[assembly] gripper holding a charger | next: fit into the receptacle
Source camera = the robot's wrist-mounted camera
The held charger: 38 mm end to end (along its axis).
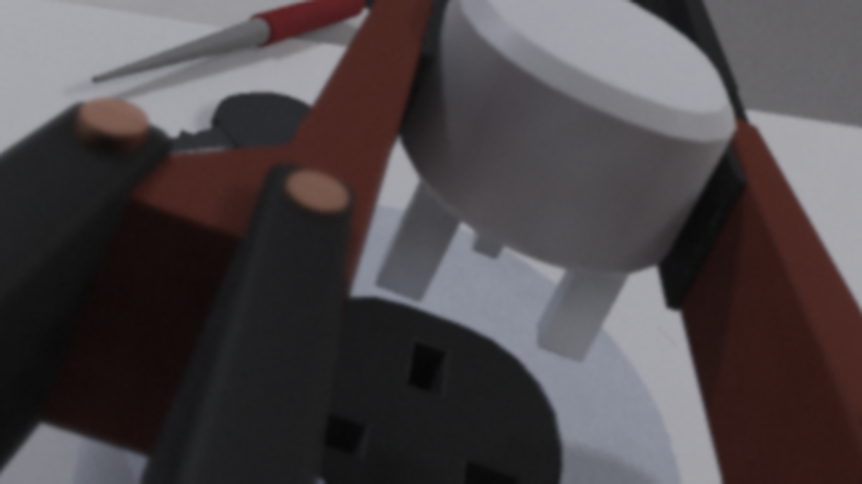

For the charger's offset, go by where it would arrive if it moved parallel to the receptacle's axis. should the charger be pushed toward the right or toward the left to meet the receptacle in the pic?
toward the right
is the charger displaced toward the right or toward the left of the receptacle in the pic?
toward the left
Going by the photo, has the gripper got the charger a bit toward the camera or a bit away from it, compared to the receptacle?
A bit toward the camera, 1.3 mm.
